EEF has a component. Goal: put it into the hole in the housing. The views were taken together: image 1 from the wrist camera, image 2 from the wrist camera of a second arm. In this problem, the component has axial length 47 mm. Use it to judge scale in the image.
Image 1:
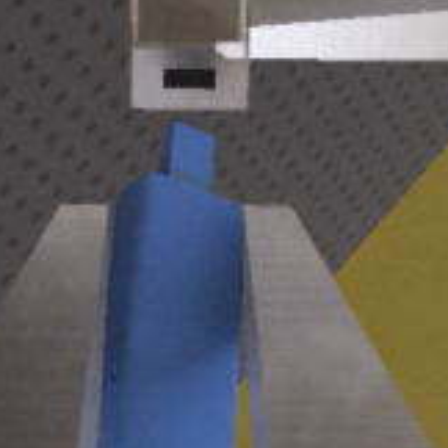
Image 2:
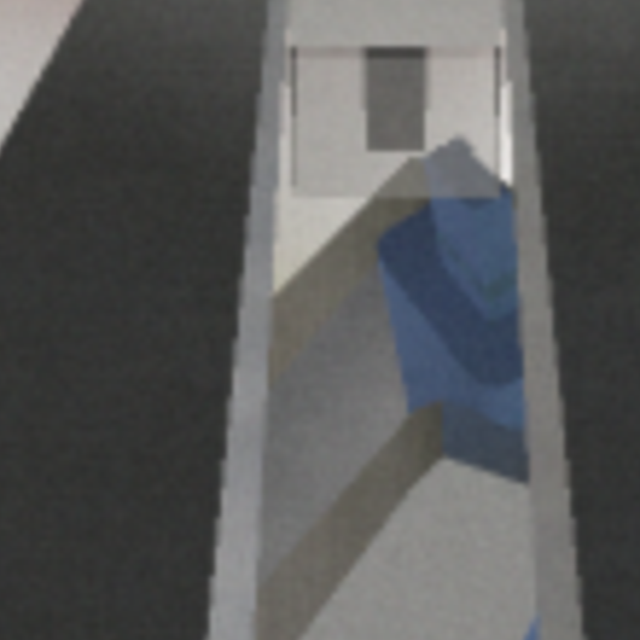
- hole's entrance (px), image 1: [189, 79]
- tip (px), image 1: [189, 133]
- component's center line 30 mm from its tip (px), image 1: [164, 399]
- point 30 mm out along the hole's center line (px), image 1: [189, 317]
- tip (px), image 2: [465, 173]
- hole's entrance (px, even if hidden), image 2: [395, 110]
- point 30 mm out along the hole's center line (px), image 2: [395, 500]
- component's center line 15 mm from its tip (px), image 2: [497, 353]
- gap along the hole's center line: 4 mm
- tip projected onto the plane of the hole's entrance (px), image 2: [466, 111]
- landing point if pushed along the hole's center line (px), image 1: [189, 102]
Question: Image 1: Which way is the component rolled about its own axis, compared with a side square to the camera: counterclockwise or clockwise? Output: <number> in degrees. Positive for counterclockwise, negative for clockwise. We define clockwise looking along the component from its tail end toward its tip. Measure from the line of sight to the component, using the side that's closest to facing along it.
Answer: -28
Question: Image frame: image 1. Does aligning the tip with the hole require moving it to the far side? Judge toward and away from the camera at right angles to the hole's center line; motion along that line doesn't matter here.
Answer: no
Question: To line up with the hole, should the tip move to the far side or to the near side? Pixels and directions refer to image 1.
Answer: near side
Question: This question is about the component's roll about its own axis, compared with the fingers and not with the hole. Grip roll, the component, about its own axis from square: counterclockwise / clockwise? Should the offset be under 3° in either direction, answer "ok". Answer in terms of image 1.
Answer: clockwise
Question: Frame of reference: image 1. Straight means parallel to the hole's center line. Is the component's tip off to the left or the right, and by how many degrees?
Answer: The right, 4°
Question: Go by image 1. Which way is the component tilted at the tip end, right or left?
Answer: Right
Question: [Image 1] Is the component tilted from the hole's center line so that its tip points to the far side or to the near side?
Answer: near side
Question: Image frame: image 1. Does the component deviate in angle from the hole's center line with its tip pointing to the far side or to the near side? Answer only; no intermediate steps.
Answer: near side
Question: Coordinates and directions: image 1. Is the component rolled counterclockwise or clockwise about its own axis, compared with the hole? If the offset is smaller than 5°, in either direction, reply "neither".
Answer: clockwise
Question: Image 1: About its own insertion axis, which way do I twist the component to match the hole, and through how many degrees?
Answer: Counterclockwise, through 31 degrees.
